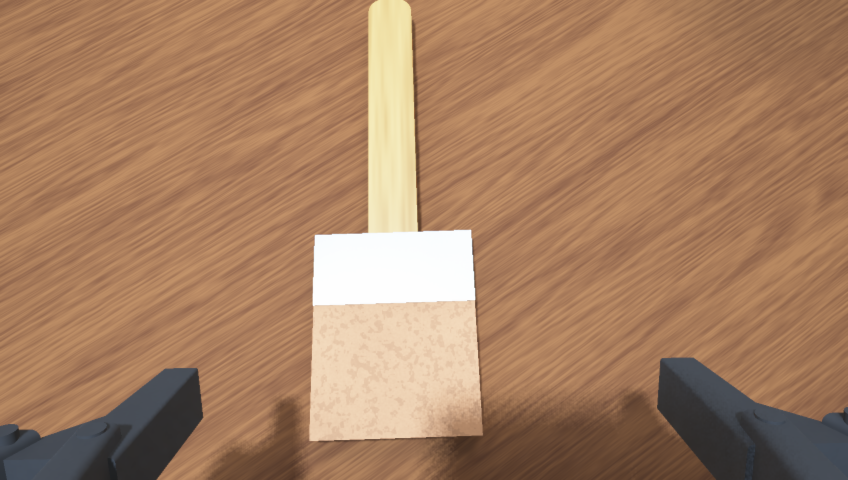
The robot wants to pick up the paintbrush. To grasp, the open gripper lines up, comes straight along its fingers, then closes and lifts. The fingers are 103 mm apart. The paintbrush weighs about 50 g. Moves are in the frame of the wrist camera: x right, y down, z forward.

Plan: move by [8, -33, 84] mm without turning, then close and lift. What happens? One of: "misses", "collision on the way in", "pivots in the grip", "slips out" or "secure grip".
secure grip

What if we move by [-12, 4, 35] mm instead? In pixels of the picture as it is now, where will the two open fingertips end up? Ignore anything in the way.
[208, 374] and [566, 367]

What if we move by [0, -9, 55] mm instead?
[268, 319] and [587, 312]

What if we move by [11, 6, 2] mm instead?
[251, 419] and [702, 409]
